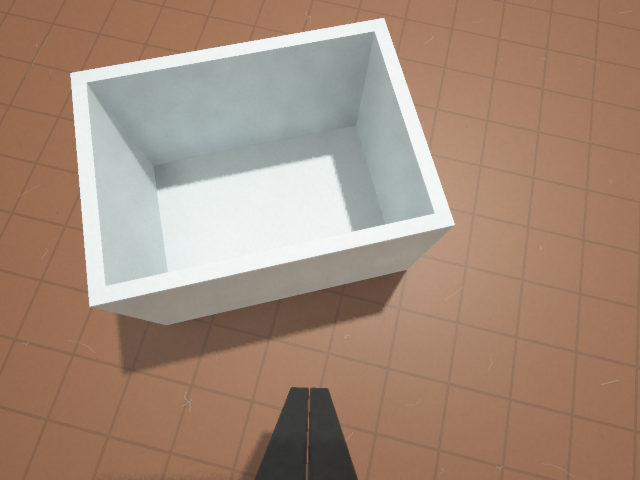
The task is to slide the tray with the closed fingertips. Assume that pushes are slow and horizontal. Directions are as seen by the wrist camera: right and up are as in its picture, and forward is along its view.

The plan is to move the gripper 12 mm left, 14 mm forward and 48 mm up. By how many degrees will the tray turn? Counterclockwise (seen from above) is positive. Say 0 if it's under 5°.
0

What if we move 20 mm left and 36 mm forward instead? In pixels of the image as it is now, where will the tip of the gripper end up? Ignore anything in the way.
(248, 357)
